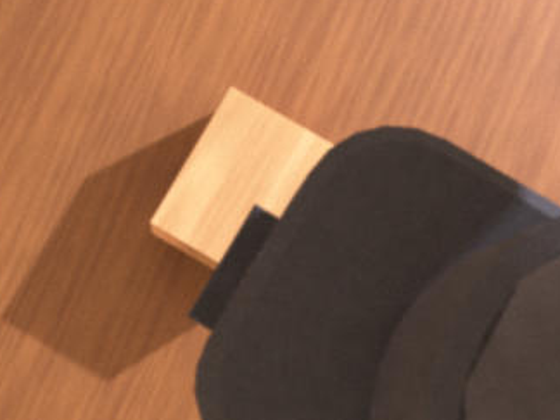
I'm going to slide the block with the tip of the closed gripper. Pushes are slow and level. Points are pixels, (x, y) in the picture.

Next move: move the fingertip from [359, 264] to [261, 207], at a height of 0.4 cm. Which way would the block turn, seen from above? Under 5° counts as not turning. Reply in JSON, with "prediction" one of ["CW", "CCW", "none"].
{"prediction": "none"}
